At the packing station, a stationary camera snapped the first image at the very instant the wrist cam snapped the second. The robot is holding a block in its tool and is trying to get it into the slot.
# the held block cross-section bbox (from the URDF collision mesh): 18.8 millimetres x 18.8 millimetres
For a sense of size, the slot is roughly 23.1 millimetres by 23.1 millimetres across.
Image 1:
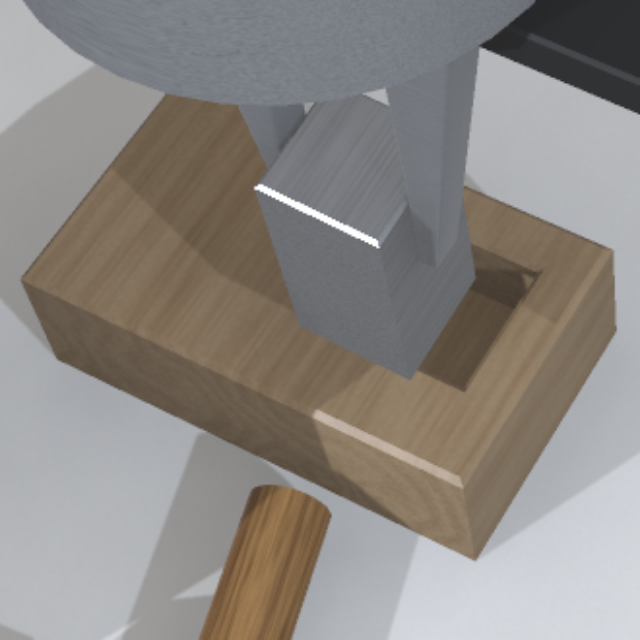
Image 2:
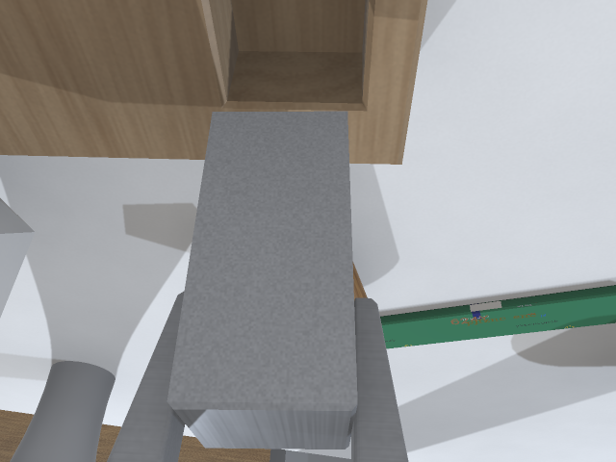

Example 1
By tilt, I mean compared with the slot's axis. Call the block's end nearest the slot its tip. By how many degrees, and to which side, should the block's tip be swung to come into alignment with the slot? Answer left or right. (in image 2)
3 degrees, right

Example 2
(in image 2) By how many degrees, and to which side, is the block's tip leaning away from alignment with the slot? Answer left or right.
3 degrees, left

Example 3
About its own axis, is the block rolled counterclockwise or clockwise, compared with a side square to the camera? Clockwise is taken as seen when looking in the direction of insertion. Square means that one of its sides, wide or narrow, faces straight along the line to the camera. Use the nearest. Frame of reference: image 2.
Counterclockwise

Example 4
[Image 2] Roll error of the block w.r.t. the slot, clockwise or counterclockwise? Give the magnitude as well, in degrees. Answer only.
Clockwise, 1°

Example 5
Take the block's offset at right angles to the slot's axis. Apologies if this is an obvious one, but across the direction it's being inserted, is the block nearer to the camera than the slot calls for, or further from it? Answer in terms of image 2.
further

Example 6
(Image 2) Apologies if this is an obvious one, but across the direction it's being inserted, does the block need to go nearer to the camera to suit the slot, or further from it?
nearer

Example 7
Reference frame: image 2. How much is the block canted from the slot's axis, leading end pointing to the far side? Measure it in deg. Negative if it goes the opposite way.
-4
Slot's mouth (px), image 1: [435, 297]
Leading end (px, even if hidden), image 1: [388, 303]
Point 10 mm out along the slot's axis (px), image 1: [429, 262]
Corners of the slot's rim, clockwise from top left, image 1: [408, 213], [537, 269], [462, 385], [331, 325]
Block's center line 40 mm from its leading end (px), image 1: [355, 164]
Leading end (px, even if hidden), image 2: [283, 153]
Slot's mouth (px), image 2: [290, 45]
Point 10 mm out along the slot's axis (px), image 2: [284, 86]
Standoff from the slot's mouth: 13 mm
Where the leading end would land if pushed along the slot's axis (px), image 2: [290, 100]
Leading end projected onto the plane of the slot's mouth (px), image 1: [397, 348]

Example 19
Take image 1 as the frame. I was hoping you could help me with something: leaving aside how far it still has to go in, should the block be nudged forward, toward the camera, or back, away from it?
back

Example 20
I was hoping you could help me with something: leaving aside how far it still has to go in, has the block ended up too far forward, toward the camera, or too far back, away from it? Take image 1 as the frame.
forward
